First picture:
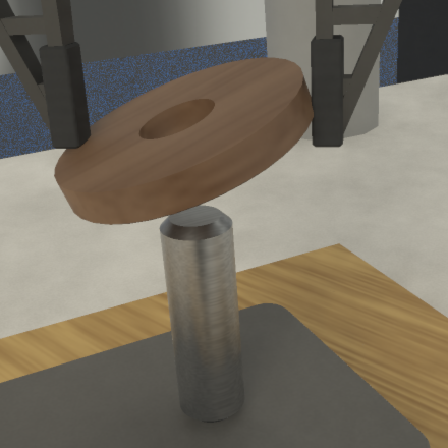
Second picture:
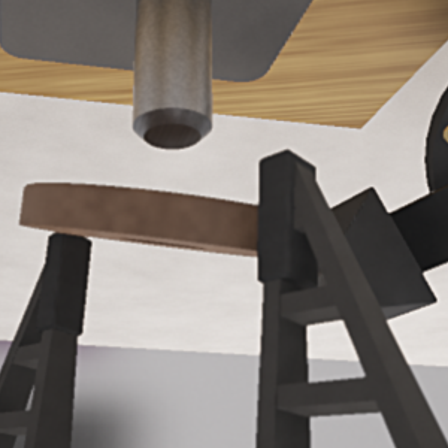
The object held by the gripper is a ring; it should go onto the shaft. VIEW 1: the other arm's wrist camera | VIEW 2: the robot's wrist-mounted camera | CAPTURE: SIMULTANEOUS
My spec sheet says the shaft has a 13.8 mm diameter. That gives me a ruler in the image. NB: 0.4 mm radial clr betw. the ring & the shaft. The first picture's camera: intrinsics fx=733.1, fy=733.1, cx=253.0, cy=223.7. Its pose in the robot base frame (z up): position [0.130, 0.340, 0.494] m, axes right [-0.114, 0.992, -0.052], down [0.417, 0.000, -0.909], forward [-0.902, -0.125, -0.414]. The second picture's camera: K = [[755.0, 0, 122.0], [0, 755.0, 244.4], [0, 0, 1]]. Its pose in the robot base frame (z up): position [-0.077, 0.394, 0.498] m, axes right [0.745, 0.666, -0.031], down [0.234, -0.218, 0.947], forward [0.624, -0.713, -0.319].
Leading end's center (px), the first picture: (190, 149)
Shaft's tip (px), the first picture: (195, 215)
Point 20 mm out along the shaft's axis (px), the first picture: (185, 112)
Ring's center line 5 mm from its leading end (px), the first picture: (179, 125)
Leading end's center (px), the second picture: (167, 205)
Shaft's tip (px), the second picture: (172, 137)
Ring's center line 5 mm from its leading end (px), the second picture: (163, 235)
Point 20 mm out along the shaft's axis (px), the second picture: (170, 248)
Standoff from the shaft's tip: 13 mm
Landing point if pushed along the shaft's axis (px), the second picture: (168, 135)
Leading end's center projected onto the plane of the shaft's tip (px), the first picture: (196, 213)
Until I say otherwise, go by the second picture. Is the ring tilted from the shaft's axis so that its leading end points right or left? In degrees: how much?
Right, 6°
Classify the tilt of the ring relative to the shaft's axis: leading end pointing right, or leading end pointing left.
Right
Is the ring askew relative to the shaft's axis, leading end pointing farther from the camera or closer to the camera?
Closer
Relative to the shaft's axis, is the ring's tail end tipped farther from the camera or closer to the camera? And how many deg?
Farther, 17°
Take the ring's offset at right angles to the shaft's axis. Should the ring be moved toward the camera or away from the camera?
away from the camera
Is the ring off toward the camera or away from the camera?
toward the camera
